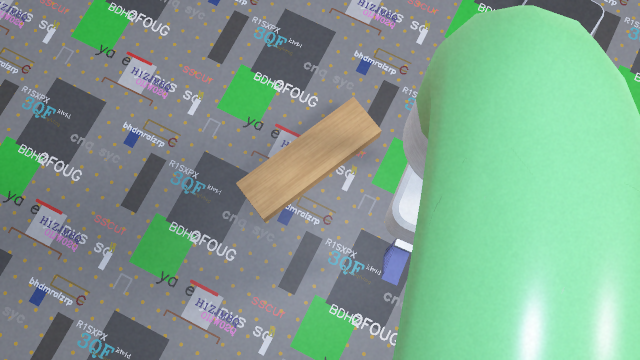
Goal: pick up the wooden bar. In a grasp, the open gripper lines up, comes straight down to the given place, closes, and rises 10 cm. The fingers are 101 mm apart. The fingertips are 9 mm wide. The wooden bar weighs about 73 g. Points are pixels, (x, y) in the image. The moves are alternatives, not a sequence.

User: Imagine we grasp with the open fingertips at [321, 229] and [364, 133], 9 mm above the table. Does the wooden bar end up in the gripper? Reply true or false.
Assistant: false

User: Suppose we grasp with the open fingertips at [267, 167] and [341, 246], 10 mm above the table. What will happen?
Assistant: A finger hits the wooden bar on the way in.

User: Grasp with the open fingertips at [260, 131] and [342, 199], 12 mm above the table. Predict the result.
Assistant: It's held firmly, and lifts cleanly.

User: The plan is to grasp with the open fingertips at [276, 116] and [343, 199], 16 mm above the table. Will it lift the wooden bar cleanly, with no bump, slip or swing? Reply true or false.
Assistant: true

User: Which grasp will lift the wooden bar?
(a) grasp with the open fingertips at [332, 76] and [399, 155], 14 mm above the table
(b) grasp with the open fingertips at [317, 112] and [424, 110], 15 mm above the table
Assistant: (a)

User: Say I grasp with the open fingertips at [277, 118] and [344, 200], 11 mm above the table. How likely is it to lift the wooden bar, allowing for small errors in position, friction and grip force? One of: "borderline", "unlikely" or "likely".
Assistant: likely

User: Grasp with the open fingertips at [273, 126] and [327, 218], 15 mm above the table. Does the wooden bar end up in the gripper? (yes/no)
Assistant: yes

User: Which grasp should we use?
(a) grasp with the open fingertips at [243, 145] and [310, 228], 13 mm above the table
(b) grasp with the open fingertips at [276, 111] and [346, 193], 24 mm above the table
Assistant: (a)
